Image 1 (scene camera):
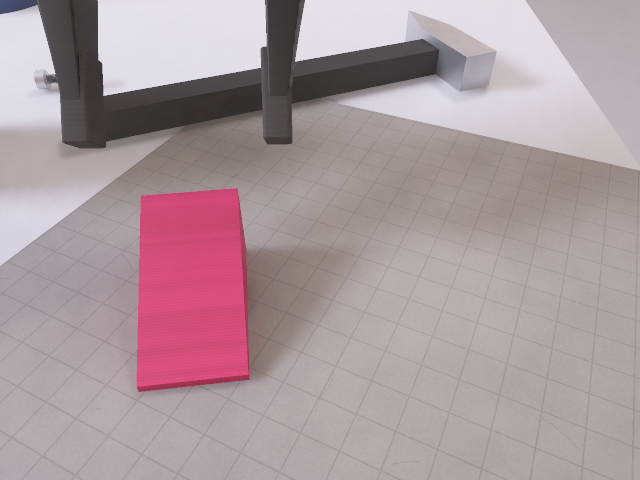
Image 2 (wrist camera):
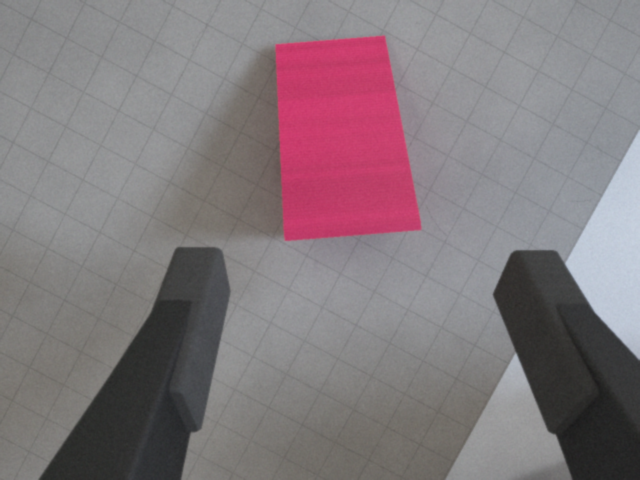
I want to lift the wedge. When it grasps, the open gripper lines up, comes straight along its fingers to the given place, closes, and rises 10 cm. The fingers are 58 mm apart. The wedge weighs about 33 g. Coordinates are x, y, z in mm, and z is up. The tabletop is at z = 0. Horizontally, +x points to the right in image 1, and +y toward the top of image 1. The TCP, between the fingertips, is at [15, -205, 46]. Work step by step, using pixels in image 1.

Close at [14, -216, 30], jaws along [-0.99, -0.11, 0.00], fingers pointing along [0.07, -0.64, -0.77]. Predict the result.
Open fingertips: [99, 206] and [264, 195]
Their height above the table: 30 mm
Way in: clear.
The fingers overlap it by 3 mm from their tips.
Width at the pads: 34 mm
Once gripped, the pads press on it head-on.
Weight: about 33 g
Center of mass: [195, 273]
The pads can hold that.
Answer: It's held firmly, and lifts cleanly.
